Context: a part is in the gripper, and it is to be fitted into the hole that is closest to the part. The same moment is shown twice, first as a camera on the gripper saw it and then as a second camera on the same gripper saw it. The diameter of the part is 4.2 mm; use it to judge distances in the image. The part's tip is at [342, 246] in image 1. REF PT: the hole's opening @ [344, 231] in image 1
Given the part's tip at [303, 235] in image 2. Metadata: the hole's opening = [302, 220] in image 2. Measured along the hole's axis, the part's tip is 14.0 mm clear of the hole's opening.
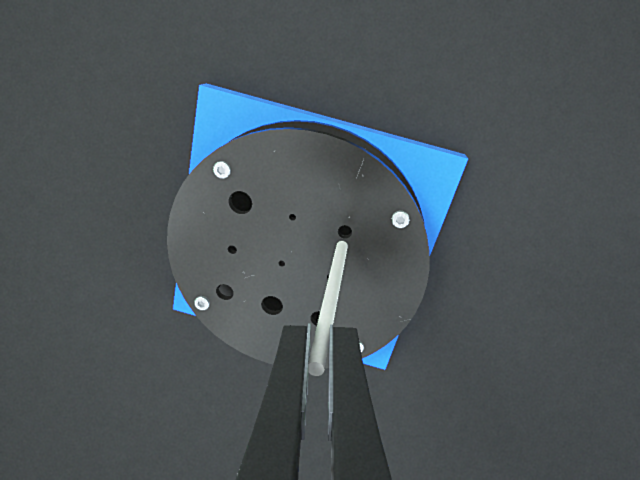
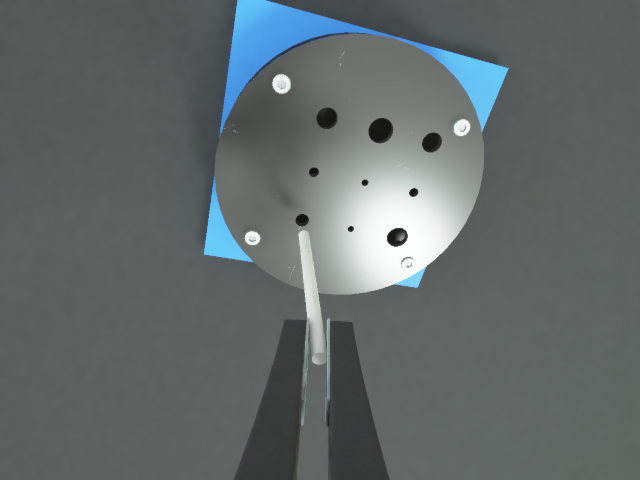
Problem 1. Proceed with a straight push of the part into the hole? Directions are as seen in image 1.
Yes. It's lined up and straight, so guide it straight in.
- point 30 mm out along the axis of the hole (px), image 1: [337, 265]
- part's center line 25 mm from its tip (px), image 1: [335, 277]
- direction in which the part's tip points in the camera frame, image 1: [0.13, -0.41, 0.90]
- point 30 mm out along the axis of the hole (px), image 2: [306, 254]
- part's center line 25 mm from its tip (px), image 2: [308, 267]
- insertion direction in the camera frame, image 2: [-0.09, -0.47, 0.88]
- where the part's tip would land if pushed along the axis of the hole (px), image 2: [301, 220]
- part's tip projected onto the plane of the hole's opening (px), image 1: [345, 231]
